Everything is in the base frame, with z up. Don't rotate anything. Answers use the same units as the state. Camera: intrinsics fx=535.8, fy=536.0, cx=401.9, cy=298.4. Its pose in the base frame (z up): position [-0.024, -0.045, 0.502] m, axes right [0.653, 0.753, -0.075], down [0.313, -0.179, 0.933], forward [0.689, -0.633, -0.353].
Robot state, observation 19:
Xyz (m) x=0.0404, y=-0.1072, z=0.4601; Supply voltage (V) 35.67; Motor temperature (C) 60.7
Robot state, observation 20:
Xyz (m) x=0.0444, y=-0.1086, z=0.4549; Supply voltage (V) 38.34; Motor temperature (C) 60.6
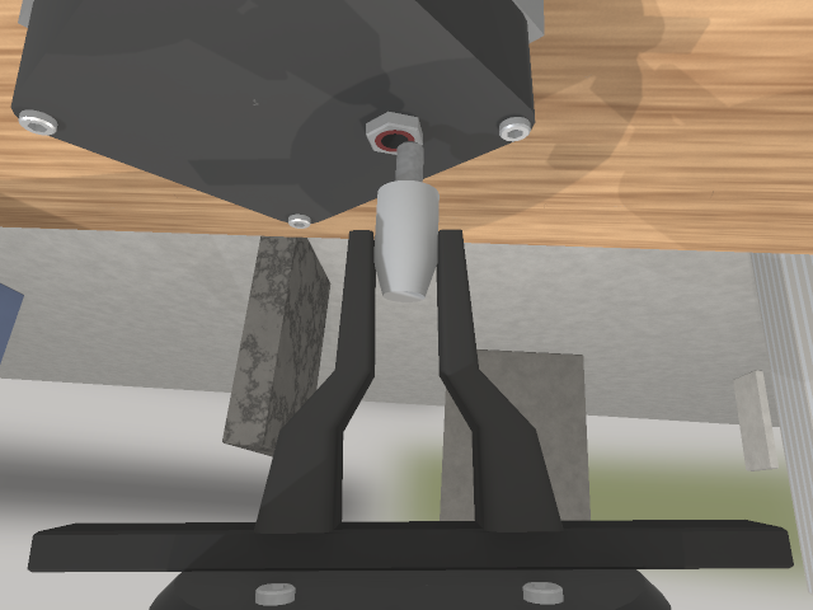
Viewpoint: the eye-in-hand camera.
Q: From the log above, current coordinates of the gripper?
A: x=0.0444, y=-0.1086, z=0.4549

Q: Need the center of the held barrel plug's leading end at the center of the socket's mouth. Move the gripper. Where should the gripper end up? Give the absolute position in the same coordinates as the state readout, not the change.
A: x=0.0447, y=-0.1136, z=0.4513

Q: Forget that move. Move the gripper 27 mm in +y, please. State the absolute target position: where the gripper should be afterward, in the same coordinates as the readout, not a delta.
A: x=0.0444, y=-0.0816, z=0.4549

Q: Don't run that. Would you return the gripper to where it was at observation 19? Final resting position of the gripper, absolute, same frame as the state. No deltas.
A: x=0.0404, y=-0.1072, z=0.4601
